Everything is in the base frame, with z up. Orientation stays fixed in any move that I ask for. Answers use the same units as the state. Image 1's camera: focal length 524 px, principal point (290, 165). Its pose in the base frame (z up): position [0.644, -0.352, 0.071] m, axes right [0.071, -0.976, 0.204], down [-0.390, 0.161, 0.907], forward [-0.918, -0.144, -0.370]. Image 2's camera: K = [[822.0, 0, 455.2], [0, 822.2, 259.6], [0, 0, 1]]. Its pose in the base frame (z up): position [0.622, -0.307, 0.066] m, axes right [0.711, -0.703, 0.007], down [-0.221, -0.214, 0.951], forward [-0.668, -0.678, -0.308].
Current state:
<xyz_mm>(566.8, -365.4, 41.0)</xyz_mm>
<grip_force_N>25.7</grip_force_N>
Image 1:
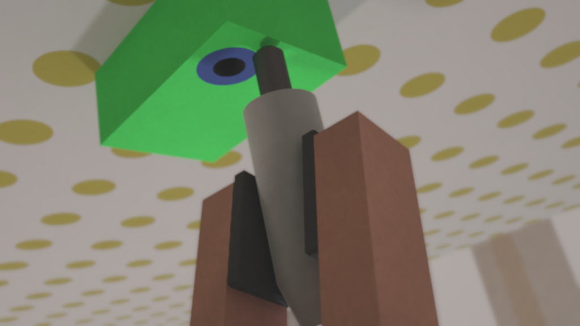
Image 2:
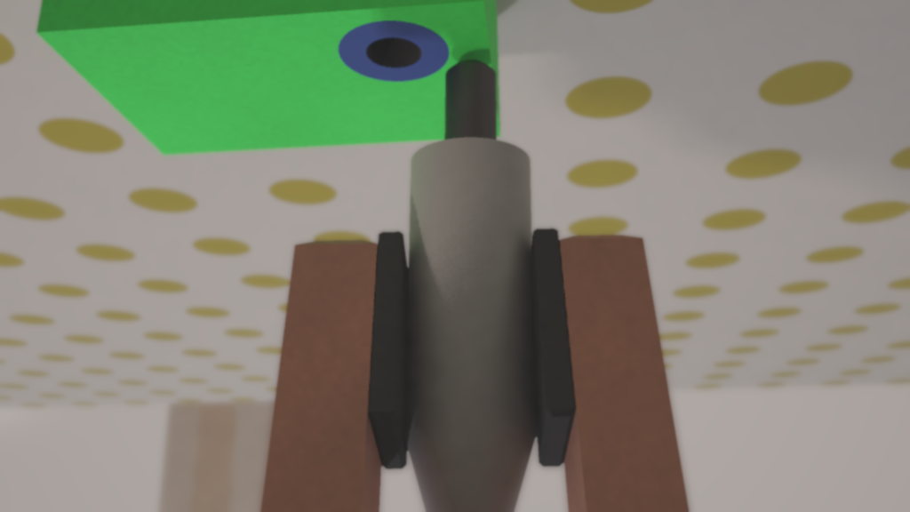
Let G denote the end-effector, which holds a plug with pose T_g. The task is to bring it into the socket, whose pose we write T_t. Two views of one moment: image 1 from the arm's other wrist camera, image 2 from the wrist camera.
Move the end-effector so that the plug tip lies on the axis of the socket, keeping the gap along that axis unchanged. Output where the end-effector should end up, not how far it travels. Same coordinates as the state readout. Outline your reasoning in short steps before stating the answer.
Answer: Now at (566.8, -365.4, 41.0)
Move by (-5.2, 6.5, 0.0)
x: 566.8 - 5.2 = 561.6
y: -365.4 + 6.5 = -358.9
z: 41.0 + 0.0 = 41.0
=> (561.6, -358.9, 41.0)

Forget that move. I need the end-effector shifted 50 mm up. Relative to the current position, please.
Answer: (0.0, 0.0, 50.0)
